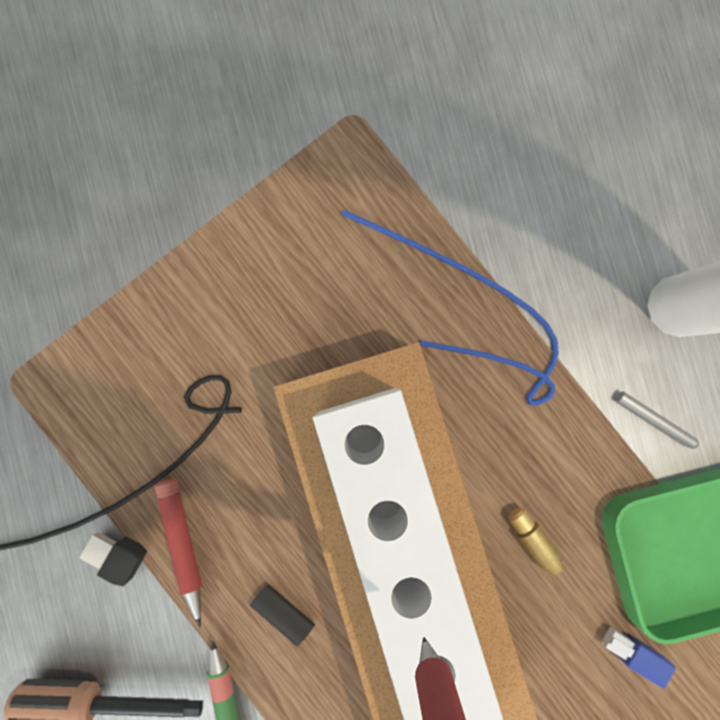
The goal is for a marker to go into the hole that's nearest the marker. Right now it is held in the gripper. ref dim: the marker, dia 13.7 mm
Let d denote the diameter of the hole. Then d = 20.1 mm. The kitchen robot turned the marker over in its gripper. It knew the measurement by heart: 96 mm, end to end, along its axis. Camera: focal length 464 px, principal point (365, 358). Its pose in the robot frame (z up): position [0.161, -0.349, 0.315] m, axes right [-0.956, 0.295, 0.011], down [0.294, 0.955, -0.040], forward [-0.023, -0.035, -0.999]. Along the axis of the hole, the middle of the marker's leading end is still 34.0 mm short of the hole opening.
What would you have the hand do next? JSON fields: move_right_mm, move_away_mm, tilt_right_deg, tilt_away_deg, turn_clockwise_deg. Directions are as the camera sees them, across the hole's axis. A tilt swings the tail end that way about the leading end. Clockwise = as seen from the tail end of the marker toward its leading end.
{"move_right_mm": -1.4, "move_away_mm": -0.9, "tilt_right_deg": 0, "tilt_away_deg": 0, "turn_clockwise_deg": 0}
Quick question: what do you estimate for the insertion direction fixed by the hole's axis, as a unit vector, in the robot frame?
[0.00, 0.00, -1.00]
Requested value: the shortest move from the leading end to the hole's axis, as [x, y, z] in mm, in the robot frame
[1.3, -1.0, 0.0]
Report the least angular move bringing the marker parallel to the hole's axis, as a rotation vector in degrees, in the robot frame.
[0, 0, 0]
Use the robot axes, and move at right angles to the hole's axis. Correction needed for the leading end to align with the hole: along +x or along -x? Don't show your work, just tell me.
+x
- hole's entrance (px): (411, 597)
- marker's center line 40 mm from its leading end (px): (440, 706)
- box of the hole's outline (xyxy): [391, 577, 431, 618]
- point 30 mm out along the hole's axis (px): (419, 631)
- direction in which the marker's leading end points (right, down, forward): [-0.01, 0.04, 1.00]
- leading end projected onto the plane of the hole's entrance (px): (414, 599)
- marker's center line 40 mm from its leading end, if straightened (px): (440, 706)
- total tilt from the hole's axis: 0 degrees
